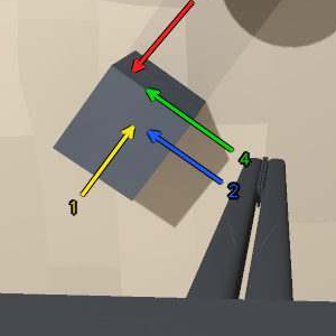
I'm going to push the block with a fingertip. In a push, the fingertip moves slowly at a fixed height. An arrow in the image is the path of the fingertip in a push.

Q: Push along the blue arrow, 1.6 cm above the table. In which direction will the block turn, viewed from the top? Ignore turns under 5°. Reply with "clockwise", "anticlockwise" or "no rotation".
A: no rotation

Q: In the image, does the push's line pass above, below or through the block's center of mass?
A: Through it

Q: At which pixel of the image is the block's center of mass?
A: (133, 123)

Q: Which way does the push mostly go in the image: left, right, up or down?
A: left

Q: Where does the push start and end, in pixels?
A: From (220, 182) to (149, 132)
